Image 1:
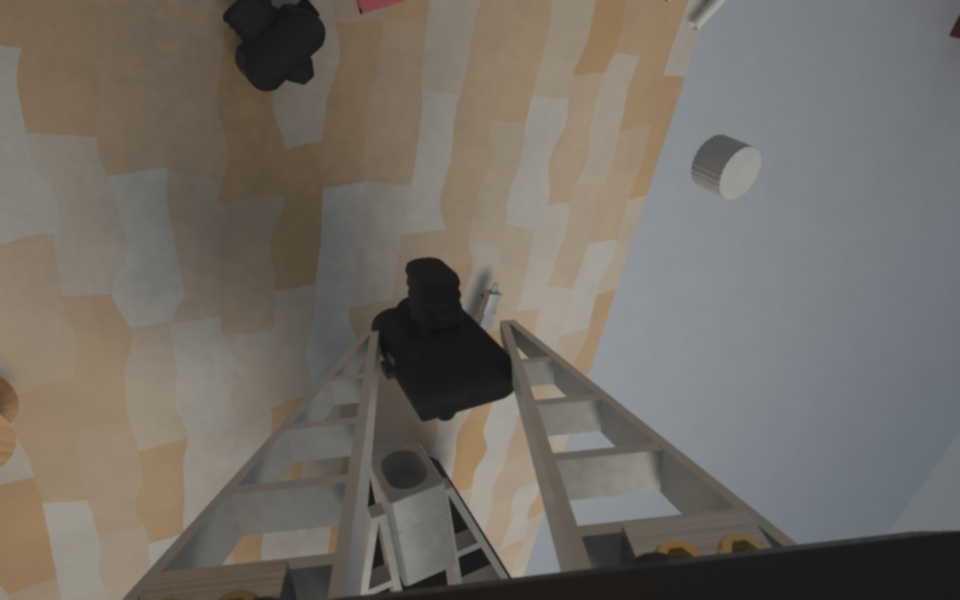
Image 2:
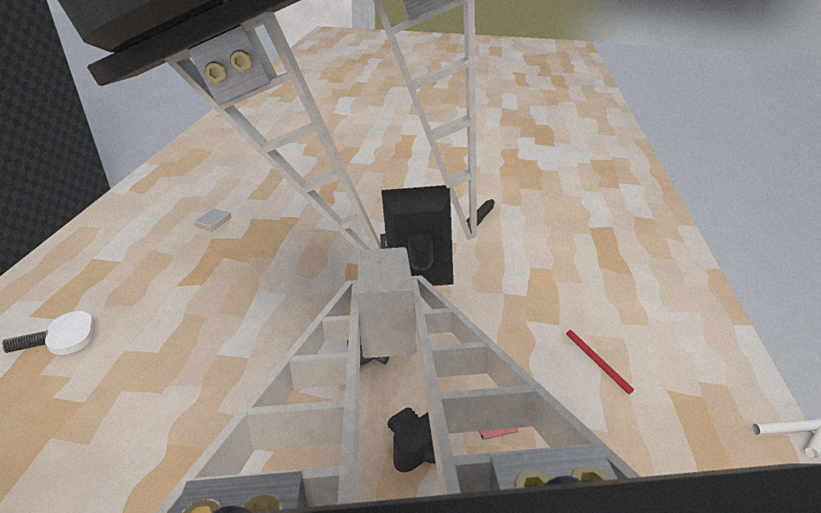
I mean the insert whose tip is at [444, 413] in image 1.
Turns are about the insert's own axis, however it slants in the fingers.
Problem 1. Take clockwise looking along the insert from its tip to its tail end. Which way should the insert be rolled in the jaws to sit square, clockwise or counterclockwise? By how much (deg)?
Counterclockwise, 18 deg
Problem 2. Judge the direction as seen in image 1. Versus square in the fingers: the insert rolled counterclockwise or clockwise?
Counterclockwise
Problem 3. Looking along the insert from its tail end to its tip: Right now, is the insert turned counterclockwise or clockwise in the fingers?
Counterclockwise
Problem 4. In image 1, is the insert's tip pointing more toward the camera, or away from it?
Away
